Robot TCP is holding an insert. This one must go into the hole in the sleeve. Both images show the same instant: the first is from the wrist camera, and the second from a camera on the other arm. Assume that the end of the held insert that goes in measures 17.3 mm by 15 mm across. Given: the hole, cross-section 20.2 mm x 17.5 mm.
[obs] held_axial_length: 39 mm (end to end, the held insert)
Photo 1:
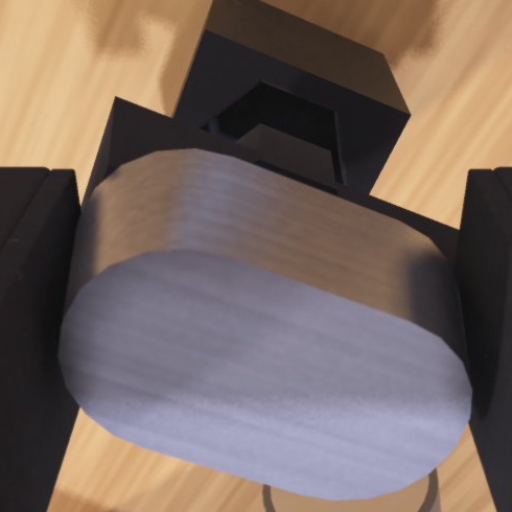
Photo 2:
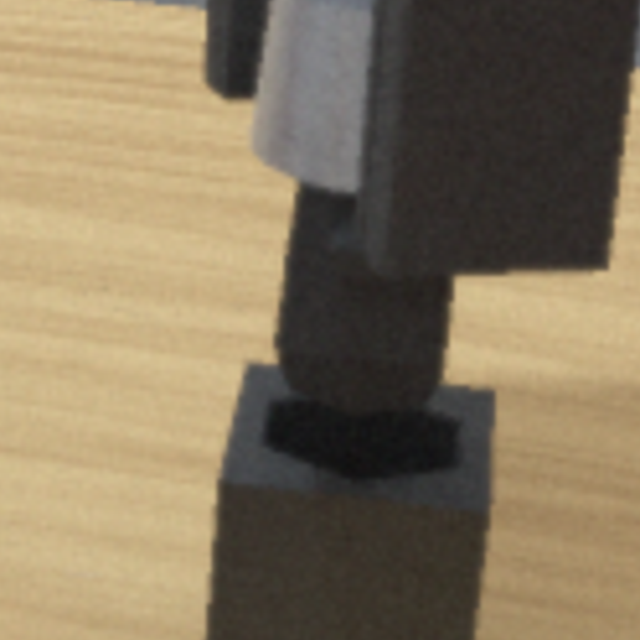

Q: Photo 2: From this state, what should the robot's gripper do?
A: It's lined up and straight, so guide it straight in.
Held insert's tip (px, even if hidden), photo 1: [270, 181]
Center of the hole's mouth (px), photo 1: [272, 160]
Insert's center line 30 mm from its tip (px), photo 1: [269, 321]
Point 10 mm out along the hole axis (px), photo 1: [272, 194]
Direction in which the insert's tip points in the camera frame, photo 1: [0.00, -0.53, 0.85]
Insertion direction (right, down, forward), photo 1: [0.00, -0.53, 0.85]
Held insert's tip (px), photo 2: [359, 384]
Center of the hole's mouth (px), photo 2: [362, 432]
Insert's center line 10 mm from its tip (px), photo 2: [369, 281]
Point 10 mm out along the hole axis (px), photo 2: [372, 331]
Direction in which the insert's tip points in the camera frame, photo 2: [-0.02, 0.85, 0.53]
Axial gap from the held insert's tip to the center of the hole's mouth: 4.8 mm
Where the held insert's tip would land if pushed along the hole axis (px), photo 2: [354, 432]
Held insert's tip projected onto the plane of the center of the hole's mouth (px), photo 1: [270, 165]

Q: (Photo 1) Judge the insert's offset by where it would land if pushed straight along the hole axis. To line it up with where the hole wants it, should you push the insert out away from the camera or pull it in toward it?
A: Pull in

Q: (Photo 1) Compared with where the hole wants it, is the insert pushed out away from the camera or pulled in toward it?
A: Pushed out
